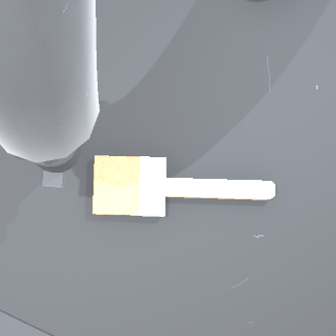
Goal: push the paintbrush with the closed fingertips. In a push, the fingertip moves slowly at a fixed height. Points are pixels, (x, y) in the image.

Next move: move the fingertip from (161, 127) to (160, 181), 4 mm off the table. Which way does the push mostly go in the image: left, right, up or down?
down

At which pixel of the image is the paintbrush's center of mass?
(161, 187)

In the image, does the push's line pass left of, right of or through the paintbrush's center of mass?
Through it

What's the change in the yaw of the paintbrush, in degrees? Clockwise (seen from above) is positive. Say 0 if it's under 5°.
0
